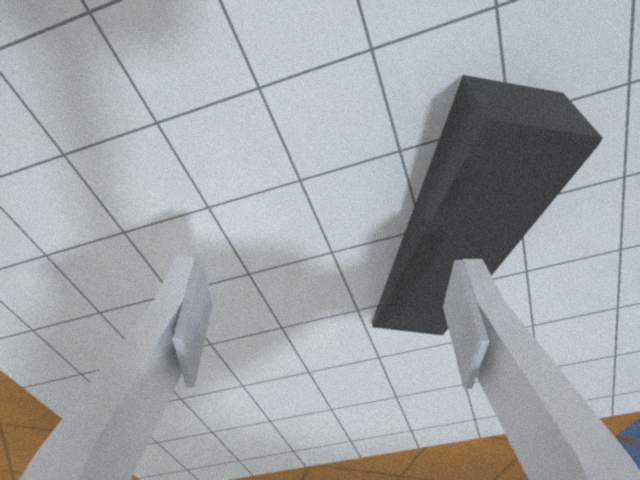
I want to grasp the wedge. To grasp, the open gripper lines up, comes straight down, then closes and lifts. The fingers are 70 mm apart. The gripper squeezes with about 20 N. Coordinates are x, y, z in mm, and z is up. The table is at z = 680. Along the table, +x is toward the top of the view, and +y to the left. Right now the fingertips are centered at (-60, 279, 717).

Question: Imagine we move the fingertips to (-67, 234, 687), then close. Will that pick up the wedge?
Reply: Yes

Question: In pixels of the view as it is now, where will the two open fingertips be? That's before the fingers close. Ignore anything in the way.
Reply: (355, 234) and (557, 236)

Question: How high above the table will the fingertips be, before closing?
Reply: 7 mm

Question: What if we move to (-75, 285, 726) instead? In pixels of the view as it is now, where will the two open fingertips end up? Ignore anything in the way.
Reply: (189, 338) and (424, 339)

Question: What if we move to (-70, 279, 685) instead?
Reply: (227, 238) and (425, 240)
